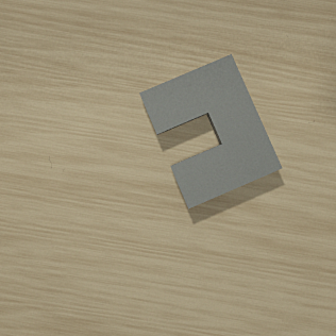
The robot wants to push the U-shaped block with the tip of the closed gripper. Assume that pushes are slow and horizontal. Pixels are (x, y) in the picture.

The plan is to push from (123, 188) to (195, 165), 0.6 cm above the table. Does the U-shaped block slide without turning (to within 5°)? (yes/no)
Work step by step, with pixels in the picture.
In the picture, it goes mostly right.
The center of mass is at (213, 129).
The push's line passes below the center of mass.
Pushing right, below the center of mass, turns it counterclockwise.
Answer: no
